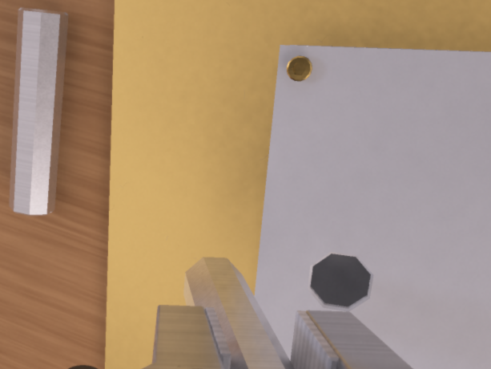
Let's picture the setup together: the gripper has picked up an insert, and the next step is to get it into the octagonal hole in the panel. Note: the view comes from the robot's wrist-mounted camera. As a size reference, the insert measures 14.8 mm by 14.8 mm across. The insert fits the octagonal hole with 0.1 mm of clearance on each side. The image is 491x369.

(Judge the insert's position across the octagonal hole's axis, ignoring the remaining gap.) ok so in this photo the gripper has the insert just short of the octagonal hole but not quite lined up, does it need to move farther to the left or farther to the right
farther to the right

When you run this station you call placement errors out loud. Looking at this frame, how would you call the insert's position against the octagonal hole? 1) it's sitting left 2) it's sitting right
1

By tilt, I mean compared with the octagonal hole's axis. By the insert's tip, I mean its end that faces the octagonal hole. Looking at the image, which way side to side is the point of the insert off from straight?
Left

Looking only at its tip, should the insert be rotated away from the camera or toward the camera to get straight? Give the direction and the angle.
Toward the camera, 7°
